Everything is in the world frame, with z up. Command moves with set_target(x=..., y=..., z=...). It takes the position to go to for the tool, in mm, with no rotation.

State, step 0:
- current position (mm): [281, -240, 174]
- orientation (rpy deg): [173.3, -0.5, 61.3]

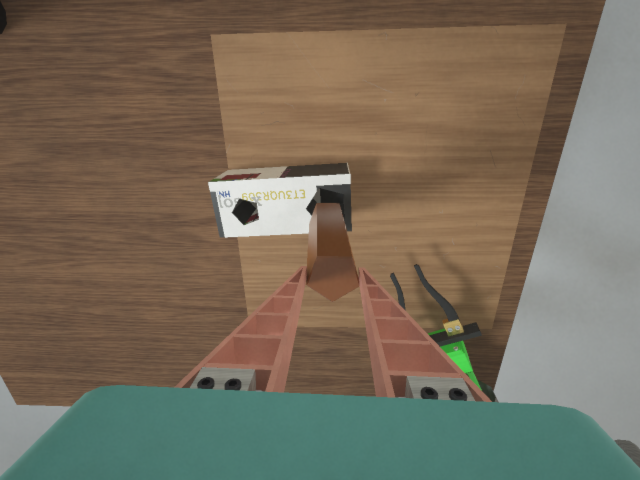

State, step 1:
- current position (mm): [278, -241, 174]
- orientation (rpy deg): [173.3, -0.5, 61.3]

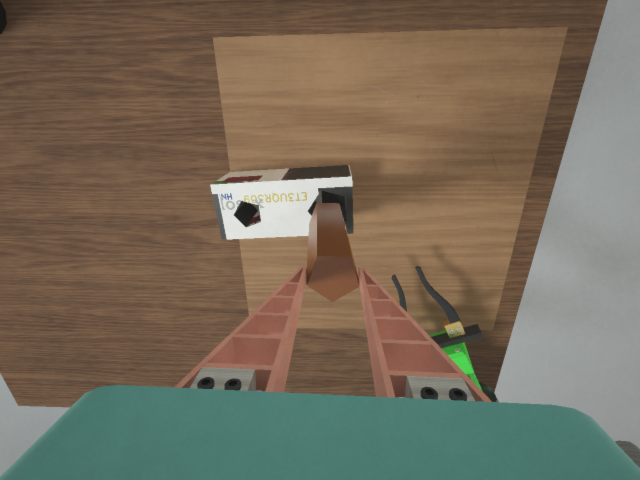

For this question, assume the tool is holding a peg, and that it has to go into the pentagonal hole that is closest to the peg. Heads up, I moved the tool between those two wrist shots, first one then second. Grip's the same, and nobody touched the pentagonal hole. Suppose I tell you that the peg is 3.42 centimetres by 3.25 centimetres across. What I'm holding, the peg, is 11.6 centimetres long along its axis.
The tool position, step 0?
[281, -240, 174]
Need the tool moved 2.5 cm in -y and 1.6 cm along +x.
set_target(x=294, y=-266, z=174)
